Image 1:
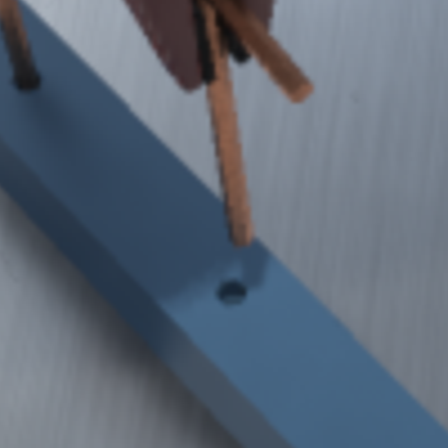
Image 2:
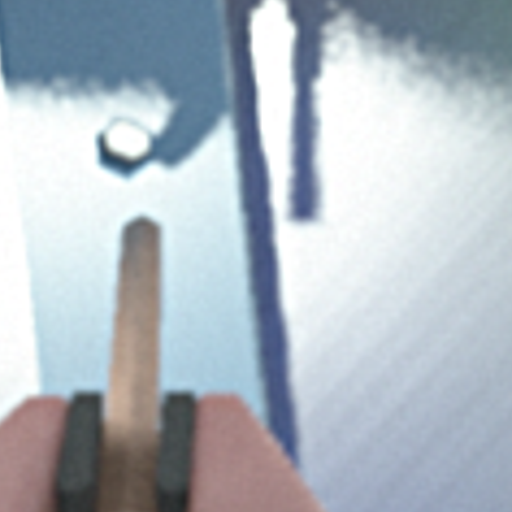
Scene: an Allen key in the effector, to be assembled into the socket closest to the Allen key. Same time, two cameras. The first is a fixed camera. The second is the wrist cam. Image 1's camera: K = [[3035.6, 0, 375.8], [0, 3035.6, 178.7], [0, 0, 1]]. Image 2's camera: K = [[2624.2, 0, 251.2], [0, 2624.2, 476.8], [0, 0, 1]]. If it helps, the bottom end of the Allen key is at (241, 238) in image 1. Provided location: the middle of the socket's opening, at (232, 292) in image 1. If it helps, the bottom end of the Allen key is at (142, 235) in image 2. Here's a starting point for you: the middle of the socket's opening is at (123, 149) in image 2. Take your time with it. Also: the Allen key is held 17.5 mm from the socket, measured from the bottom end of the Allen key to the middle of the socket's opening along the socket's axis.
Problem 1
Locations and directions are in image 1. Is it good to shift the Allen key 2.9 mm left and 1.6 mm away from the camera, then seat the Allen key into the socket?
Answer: No. Twist the Allen key 5 deg counterclockwise, as seen from its back end. Then make that move, and slide it straight in.
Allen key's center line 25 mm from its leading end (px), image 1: (227, 145)
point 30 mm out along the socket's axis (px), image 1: (211, 188)
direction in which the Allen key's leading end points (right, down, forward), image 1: [0.04, 0.53, 0.84]
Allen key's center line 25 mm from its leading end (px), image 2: (137, 332)
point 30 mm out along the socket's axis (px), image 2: (106, 244)
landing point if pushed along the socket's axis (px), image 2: (149, 180)
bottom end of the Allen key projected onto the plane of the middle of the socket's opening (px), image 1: (252, 297)
